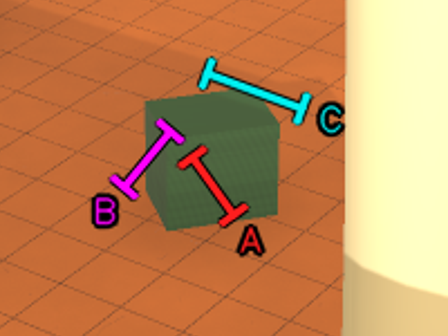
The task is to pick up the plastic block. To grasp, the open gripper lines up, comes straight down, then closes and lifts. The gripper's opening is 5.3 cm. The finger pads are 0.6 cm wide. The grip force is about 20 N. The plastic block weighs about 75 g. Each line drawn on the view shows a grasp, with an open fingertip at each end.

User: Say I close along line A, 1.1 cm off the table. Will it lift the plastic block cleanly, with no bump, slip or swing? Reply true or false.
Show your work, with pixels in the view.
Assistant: Open fingertips: [192, 157] and [233, 214]
Way in: clear.
The fingers overlap it by 3.4 cm from their tips.
Width at the pads: 3.6 cm
Once gripped, the pads press on it head-on.
Weight: about 75 g
Center of mass: [211, 158], 0.1 cm horizontally from the middle of where it's gripped
The pads can hold that.
Answer: true
